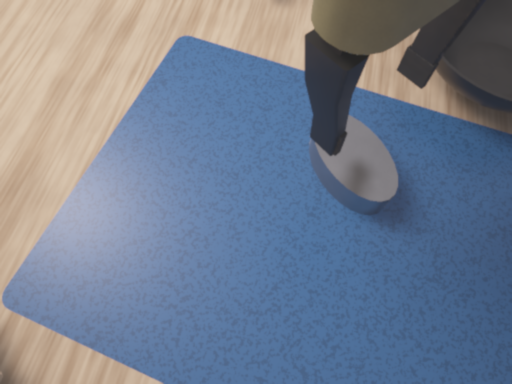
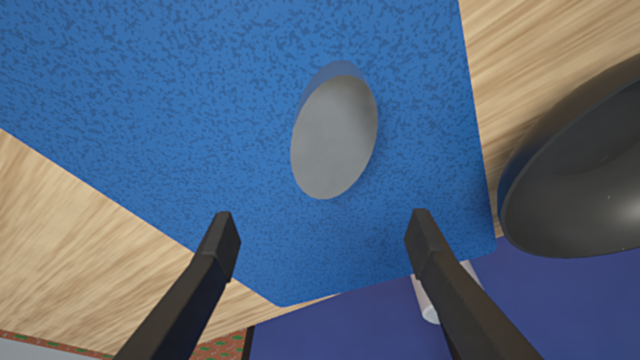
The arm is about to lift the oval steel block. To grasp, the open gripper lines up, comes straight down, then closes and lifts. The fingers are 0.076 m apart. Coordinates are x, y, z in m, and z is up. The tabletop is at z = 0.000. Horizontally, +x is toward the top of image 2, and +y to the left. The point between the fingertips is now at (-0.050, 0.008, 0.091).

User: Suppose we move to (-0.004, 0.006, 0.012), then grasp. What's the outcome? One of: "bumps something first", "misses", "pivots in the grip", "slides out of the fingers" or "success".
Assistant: slides out of the fingers

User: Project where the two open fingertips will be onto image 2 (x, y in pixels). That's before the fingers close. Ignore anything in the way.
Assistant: (257, 66) and (390, 63)

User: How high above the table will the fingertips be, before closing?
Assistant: 0.012 m

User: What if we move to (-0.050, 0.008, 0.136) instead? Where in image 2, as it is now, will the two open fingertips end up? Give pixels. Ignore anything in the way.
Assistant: (200, 343) and (448, 339)

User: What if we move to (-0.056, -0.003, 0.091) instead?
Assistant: (263, 235) and (428, 232)
